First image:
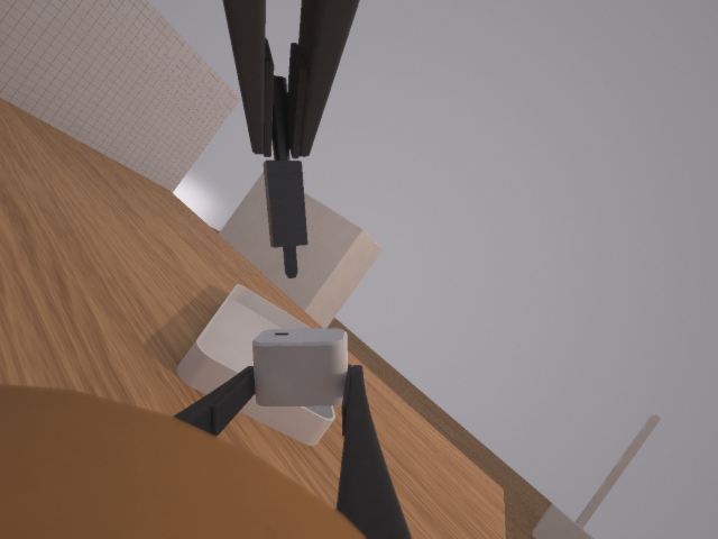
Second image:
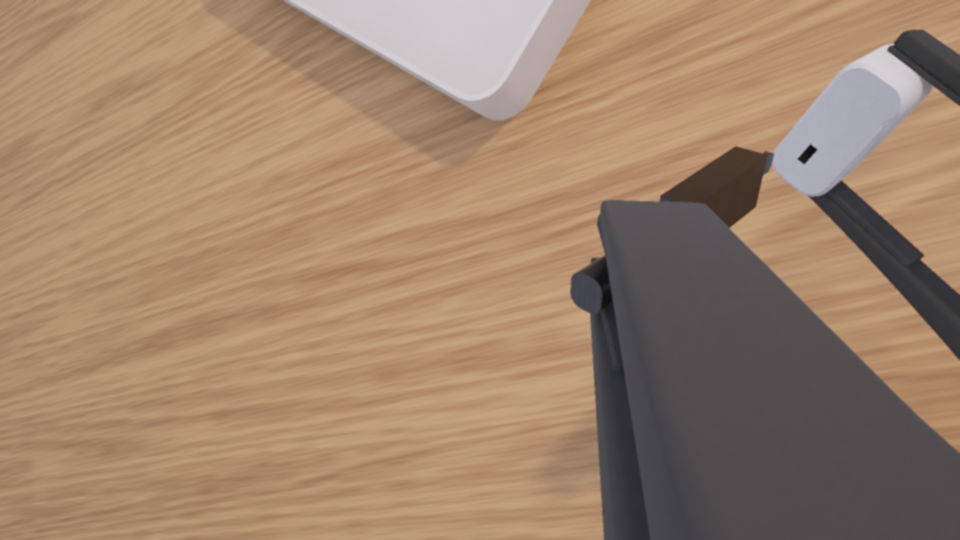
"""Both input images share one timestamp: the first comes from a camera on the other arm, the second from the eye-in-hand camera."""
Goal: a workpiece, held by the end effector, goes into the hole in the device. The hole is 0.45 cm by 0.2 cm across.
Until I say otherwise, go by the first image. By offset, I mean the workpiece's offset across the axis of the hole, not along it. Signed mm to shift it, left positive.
4.0 mm
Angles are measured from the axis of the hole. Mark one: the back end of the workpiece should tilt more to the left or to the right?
right
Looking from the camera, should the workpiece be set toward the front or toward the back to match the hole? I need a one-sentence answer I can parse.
It should be set toward the front.
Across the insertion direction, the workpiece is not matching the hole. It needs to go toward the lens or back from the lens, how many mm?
Toward the lens, 1.8 mm.
